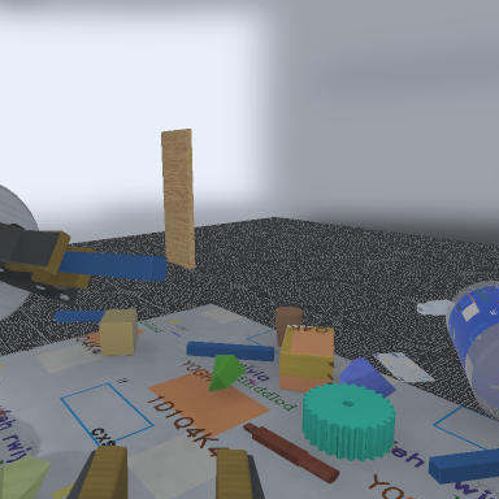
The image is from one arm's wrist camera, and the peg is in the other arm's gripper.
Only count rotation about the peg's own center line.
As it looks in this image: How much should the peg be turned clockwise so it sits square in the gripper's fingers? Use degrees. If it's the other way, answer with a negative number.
19
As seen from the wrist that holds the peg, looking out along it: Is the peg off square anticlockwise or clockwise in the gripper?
clockwise
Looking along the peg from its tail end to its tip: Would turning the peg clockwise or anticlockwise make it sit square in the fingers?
anticlockwise
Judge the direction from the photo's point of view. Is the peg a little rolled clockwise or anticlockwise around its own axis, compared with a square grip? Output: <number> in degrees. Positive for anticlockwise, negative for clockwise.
19
